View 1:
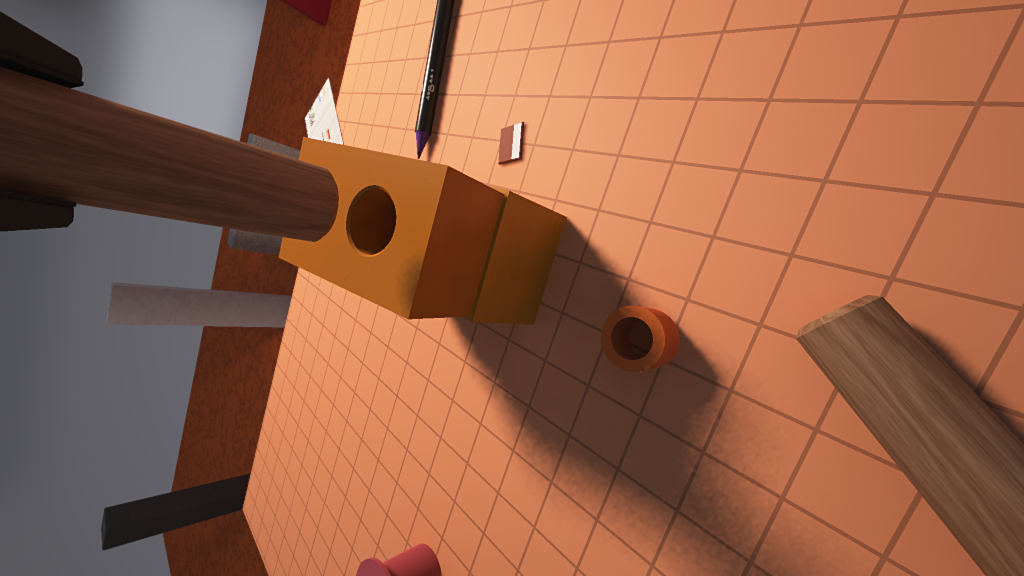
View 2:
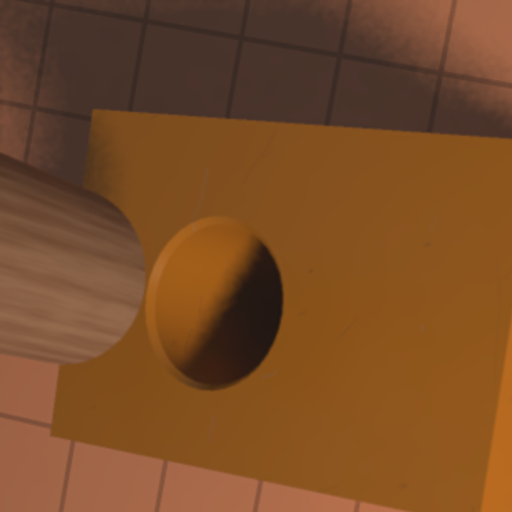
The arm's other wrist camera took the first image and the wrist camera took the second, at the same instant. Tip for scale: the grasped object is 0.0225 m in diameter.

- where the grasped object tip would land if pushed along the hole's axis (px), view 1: (375,219)
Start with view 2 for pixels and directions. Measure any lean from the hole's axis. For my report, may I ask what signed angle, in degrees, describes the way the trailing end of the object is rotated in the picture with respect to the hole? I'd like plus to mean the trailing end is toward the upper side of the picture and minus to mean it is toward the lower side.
+2.1°
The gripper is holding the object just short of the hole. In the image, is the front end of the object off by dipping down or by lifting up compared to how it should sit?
down
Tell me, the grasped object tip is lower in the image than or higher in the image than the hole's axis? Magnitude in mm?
lower, 1.4 mm
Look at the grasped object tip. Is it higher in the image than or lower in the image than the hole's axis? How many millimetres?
lower, 1.4 mm
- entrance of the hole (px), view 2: (212,303)
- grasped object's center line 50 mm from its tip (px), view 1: (79,149)
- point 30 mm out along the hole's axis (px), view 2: (15,251)
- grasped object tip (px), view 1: (324,206)
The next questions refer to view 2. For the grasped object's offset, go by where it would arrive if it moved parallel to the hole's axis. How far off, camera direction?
2.3 mm too far from the camera.
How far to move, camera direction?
2.3 mm toward the camera.
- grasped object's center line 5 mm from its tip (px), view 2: (46,270)
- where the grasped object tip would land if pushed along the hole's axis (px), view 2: (198,310)
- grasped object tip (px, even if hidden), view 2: (76,279)
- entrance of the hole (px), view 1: (370,221)
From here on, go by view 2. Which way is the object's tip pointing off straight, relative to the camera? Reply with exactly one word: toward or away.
away
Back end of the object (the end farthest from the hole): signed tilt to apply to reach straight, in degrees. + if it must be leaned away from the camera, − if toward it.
10.5°
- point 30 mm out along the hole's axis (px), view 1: (286,201)
